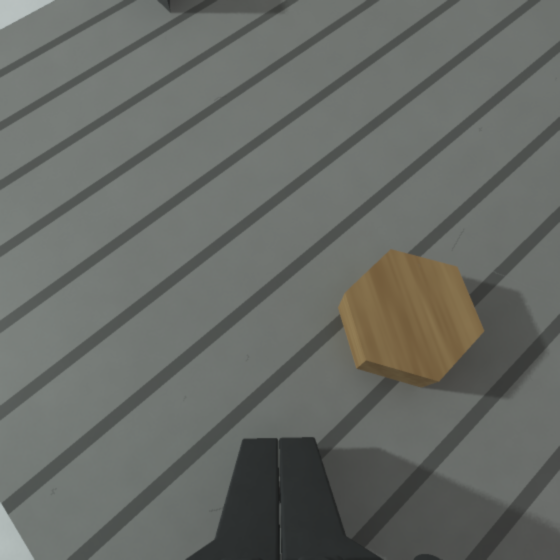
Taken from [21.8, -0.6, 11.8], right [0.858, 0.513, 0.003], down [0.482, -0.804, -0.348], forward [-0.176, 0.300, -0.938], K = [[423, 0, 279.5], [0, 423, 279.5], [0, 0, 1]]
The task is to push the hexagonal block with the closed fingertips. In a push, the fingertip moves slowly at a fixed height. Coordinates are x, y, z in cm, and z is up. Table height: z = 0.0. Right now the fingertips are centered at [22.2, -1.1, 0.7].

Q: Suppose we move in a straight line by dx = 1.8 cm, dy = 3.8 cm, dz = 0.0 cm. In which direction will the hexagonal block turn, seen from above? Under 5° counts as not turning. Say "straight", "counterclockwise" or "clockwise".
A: counterclockwise
